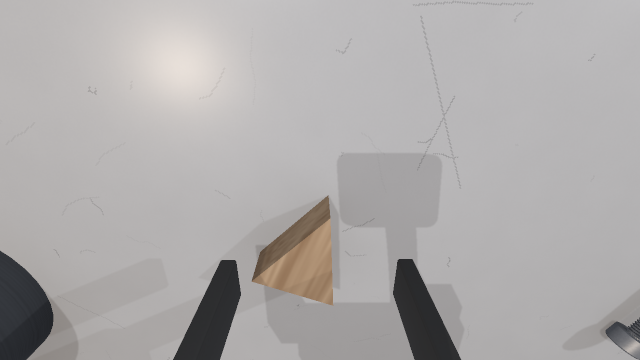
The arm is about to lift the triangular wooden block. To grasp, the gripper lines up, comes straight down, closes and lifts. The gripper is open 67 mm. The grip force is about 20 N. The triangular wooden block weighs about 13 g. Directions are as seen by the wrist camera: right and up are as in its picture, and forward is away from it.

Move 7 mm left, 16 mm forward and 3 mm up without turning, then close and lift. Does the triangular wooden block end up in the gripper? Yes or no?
Yes
